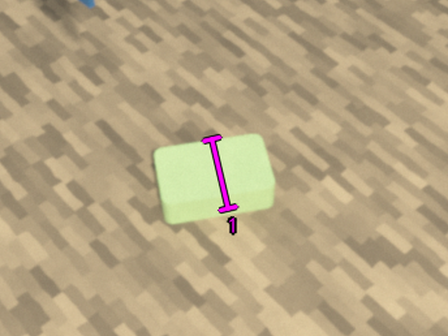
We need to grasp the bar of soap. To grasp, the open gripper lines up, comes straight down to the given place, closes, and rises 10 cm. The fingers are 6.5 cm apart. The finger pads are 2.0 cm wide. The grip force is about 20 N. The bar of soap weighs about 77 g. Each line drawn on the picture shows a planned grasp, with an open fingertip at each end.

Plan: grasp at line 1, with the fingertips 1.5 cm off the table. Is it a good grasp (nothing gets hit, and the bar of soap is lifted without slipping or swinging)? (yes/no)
yes
